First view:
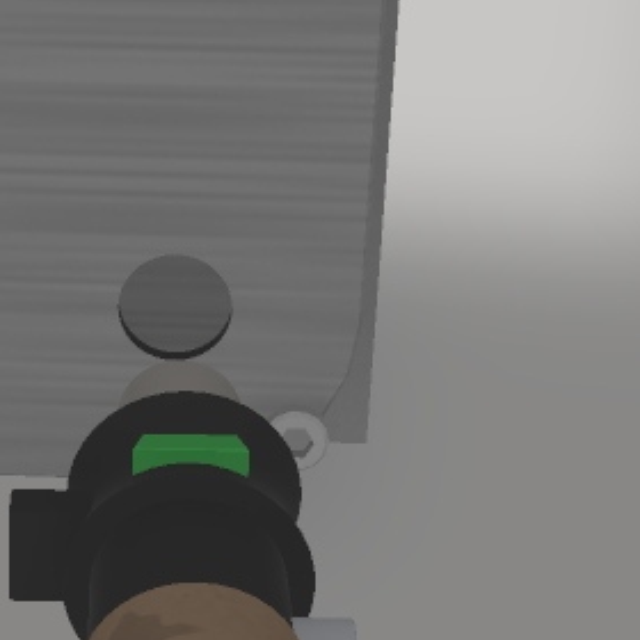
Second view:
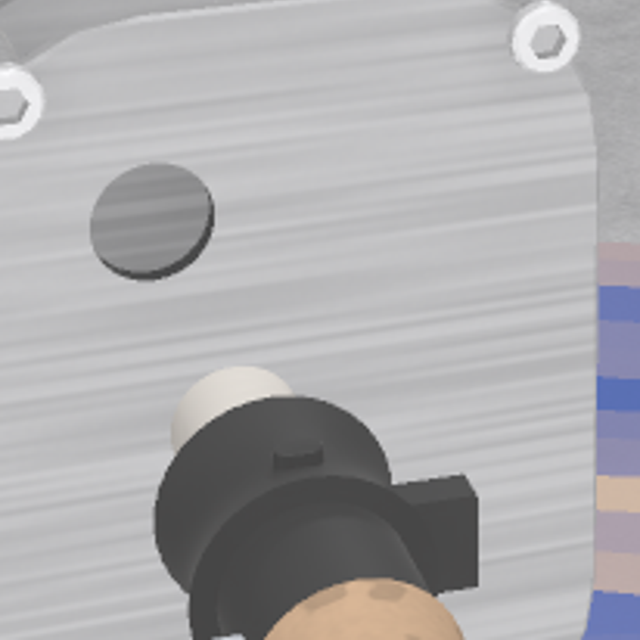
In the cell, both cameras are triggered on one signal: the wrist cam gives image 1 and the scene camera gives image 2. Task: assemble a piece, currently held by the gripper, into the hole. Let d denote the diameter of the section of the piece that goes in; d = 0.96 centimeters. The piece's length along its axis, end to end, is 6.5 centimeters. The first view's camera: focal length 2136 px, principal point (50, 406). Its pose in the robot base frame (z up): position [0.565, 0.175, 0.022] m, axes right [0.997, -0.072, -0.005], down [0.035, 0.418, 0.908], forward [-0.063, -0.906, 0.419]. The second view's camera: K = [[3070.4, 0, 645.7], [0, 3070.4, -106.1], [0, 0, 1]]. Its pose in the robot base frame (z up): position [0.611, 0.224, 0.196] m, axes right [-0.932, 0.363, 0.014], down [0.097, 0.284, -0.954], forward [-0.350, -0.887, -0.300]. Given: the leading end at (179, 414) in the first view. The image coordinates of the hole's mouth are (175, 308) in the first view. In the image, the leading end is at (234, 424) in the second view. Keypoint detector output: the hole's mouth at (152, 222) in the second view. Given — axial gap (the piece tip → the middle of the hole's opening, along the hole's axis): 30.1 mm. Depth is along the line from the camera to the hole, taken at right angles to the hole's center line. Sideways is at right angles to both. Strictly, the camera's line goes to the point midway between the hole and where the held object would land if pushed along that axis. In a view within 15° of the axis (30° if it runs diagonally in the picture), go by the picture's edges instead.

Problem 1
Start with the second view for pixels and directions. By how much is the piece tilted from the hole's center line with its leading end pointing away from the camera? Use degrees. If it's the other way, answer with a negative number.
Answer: 2
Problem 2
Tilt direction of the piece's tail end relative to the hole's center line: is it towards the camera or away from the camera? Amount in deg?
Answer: towards, 2°
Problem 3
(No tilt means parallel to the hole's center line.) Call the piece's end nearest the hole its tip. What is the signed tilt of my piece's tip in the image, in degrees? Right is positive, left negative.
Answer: 2°
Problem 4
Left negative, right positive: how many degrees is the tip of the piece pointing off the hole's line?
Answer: 2°
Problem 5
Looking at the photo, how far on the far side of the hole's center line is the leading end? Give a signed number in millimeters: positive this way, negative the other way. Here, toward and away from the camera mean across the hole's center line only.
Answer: 2.8
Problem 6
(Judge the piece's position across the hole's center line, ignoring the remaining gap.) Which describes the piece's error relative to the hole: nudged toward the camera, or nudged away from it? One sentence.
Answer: It's nudged away from the camera.
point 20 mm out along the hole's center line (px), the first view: (170, 400)
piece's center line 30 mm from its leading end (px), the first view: (190, 619)
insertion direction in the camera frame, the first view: [0.07, -0.42, 0.91]
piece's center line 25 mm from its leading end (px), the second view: (312, 587)
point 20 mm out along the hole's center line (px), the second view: (211, 322)
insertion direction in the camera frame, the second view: [-0.36, -0.28, 0.89]
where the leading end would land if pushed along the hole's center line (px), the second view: (144, 262)
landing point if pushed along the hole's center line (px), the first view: (185, 272)
